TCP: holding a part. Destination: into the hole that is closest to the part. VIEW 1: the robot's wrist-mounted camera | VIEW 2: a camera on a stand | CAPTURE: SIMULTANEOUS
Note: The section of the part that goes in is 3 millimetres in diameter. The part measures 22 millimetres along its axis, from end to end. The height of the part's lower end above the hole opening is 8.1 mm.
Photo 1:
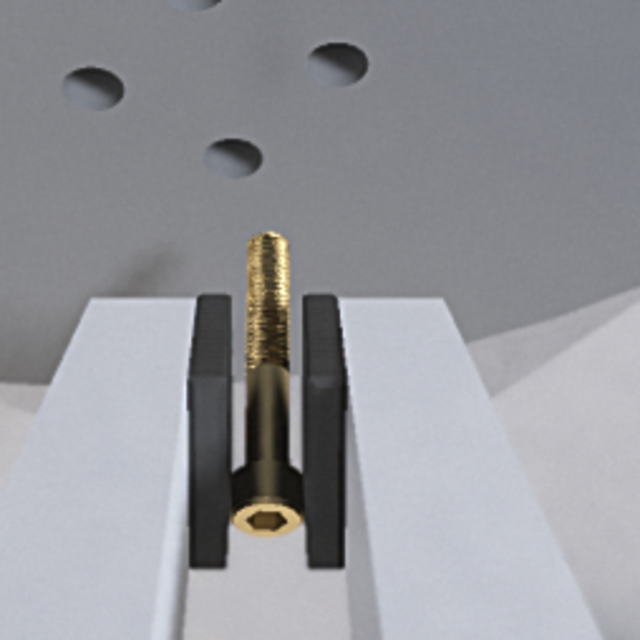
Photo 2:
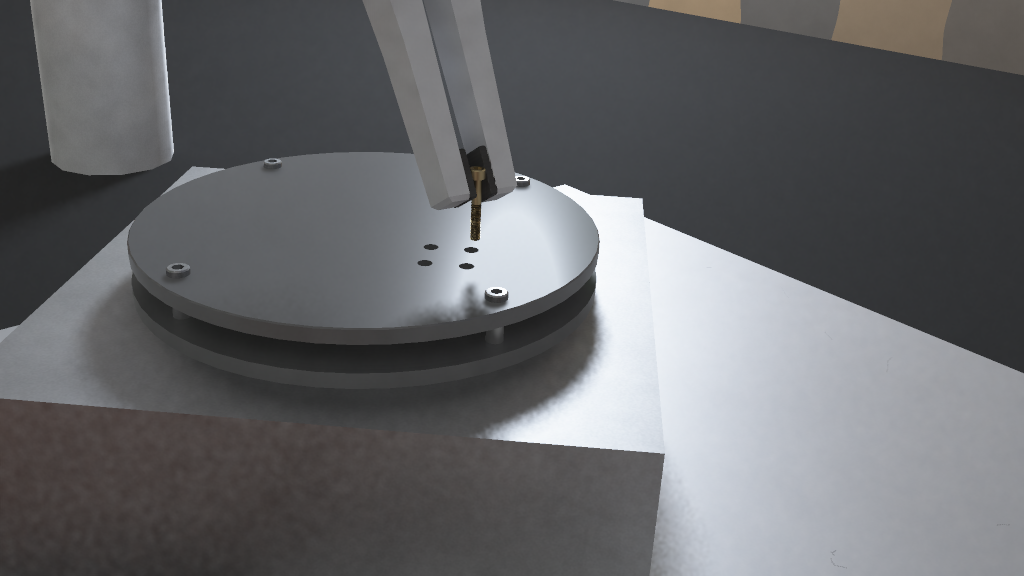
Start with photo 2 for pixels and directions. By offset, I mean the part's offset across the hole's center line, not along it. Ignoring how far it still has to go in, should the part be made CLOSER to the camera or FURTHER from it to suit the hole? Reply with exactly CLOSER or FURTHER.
CLOSER
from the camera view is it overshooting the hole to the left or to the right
to the right
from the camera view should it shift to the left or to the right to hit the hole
to the left
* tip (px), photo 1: (268,244)
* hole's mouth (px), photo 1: (232,158)
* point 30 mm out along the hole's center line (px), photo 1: (225,527)
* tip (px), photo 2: (475,239)
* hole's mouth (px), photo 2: (466,266)
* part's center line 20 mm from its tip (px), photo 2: (477,173)
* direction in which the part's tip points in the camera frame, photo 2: [-0.04, 0.90, 0.43]
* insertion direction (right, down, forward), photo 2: [-0.05, 0.91, 0.42]
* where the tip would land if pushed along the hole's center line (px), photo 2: (474,264)
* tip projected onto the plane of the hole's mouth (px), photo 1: (268,158)
